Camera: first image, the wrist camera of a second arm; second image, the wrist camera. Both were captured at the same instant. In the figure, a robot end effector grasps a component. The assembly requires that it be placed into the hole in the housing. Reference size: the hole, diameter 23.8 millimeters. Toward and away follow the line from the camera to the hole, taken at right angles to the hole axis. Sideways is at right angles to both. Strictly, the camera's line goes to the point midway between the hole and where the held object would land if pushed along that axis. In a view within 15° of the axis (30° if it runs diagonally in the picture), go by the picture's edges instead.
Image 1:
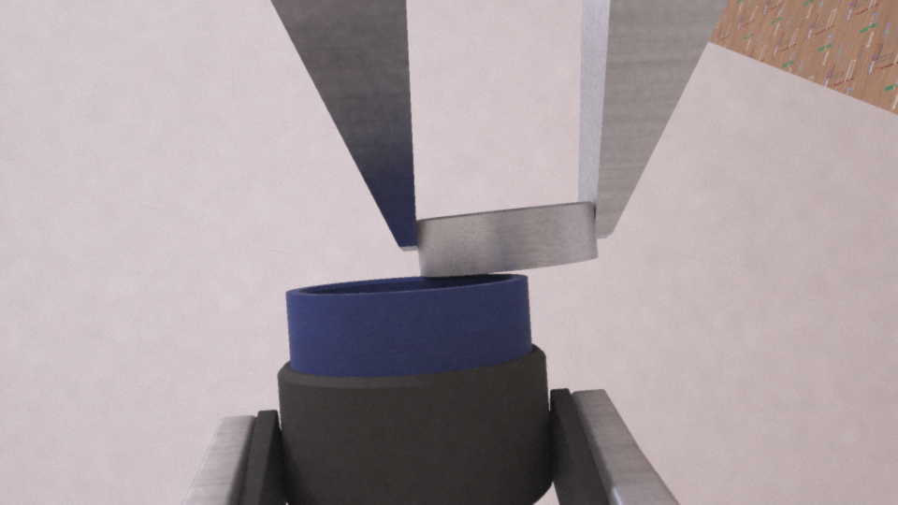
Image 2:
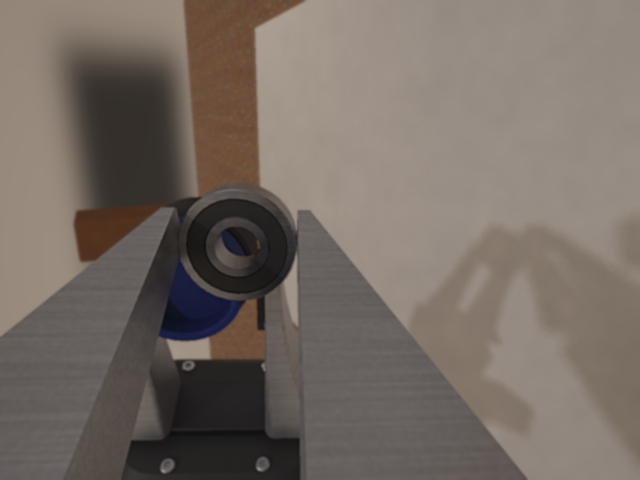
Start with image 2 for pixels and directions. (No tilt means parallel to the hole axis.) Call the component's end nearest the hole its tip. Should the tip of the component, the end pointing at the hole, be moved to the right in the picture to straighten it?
No
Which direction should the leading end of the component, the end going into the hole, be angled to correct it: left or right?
left
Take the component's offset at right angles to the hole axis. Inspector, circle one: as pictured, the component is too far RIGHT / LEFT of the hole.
Right
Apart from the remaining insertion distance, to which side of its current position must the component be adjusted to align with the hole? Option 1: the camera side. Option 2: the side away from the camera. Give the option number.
2
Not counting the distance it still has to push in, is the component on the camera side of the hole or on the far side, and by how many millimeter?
On the camera side, 16.6 mm.
